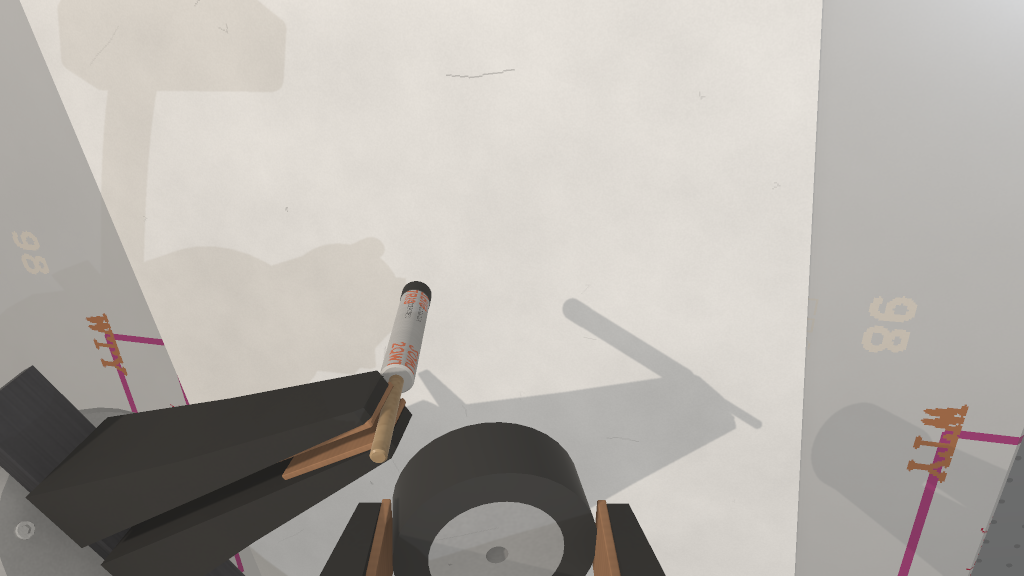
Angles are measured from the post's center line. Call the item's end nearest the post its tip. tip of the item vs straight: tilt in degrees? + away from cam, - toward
+2°

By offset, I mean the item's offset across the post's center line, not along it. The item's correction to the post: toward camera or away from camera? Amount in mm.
Away from camera, 4.0 mm.

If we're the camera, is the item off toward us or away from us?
toward us

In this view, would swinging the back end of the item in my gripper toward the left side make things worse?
No

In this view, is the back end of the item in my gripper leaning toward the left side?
No

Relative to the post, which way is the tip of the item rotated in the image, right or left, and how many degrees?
Left, 8 degrees

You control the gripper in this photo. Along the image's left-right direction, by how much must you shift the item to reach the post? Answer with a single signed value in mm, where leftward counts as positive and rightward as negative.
+23.5 mm

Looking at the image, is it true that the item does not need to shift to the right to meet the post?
Yes
